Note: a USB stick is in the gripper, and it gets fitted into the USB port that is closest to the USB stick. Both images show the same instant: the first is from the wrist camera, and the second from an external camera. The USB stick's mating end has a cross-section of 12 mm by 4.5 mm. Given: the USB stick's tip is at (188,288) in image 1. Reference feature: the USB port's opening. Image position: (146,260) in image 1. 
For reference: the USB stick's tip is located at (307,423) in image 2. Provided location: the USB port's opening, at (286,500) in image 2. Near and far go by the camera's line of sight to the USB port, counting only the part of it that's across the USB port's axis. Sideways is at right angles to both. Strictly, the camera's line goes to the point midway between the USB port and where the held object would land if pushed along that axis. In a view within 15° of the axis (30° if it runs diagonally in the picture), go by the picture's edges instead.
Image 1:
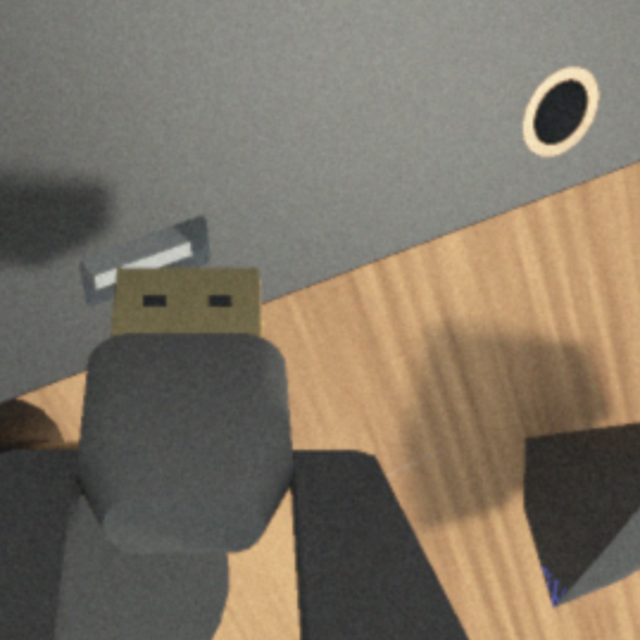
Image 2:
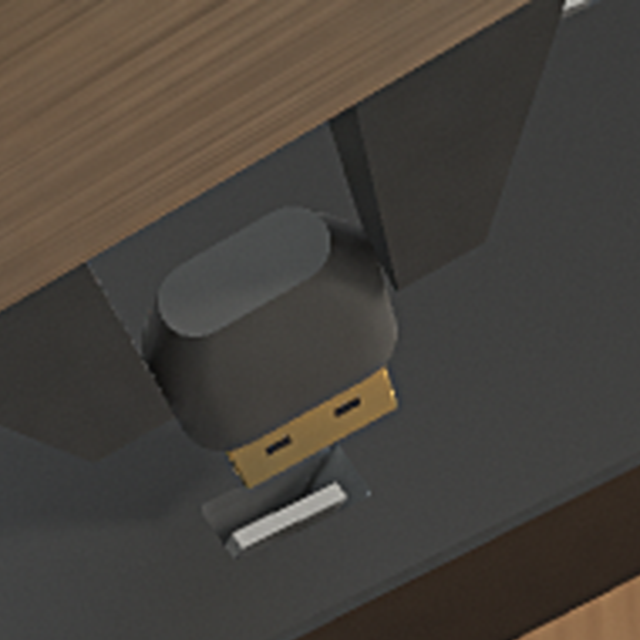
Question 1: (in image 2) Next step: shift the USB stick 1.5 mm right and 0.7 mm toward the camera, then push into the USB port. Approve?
Not yet. Swing the USB stick's back end 15 deg right and 24 deg away from the camera, pivoting on its leading end. Roll it 6 deg counterclockwise, as seen from its back end. Then make that move, and push it straight in.
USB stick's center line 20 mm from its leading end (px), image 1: (185,427)
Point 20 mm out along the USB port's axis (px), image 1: (255,368)
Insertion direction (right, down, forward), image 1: [-0.46, -0.54, 0.70]
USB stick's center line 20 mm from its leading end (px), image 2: (269,333)
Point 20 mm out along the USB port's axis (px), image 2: (373,358)
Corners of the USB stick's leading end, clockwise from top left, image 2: (218,440), (369,355), (399,407), (247,491)
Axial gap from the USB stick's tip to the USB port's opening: 8.8 mm
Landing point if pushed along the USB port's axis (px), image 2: (272,483)
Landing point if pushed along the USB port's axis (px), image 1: (142,244)
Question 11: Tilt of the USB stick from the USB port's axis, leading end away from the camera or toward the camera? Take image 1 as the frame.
Away
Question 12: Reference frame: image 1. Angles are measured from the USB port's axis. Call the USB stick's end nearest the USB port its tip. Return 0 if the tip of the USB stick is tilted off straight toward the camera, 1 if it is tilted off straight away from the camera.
1
